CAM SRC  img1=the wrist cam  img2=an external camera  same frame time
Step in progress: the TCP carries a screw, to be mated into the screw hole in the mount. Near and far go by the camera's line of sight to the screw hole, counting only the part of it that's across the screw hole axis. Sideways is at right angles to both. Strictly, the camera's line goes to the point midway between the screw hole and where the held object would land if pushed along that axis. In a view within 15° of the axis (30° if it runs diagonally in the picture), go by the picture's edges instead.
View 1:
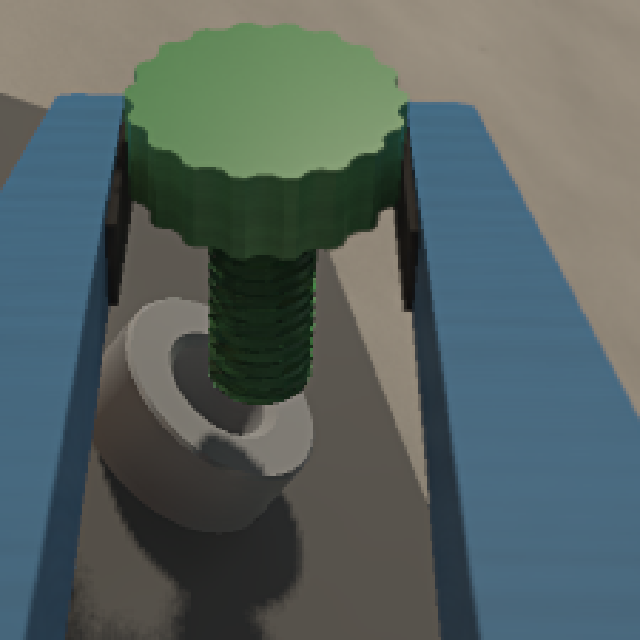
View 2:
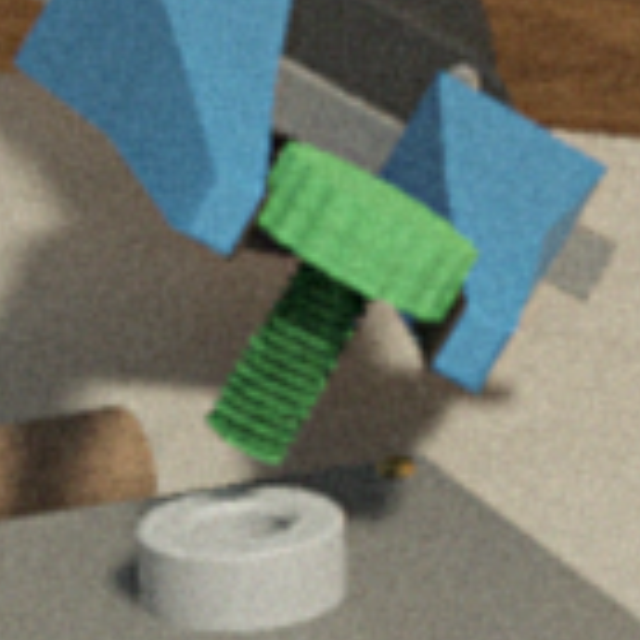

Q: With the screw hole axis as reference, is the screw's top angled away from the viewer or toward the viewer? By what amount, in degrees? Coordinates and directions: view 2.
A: away, 1 degree

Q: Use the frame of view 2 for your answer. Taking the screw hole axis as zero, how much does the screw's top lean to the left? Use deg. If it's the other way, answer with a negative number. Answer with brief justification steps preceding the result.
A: Leading end at (241, 440)
30 mm back along its center line: (380, 206)
If it were straight, that would be at (226, 173)
The difference has a component of 152.4 px to the right
At about 9.35 px/mm, that's 152.4 / 9.35 = 16.3 mm
Its top leans asin(16.3 / 30) = 33° that way, so its leading end points to the left
Final answer: -33

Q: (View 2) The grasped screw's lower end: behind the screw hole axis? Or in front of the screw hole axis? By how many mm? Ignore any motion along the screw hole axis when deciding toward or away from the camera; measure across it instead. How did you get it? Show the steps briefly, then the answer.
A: View 2: leading end at (241, 440), screw hole at (239, 519)
View 1: leading end at (259, 370), screw hole at (223, 383)
Let g be the gap along the axis, d the offset away from view 2's camera, and s the offset to the right in view 2
s ≈ 0.7 mm
In view 2 it looks 8.6 mm out along the axis: 0.94 g + 0.33 d = 8.6
In view 1 it looks 3.1 mm out along the axis: 0.82 g - 0.51 d - 0.25 s = 3.1
Solving: g = 7.3 mm, d = 5.3 mm
Final answer: behind, 5.3 mm
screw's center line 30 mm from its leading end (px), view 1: (266, 104)
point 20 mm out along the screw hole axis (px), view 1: (340, 247)
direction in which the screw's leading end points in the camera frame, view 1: [-0.02, 0.88, 0.47]
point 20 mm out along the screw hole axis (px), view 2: (229, 341)
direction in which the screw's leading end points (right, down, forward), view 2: [-0.51, 0.86, 0.10]
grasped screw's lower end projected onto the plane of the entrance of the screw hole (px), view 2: (245, 503)
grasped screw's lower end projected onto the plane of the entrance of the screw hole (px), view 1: (217, 419)
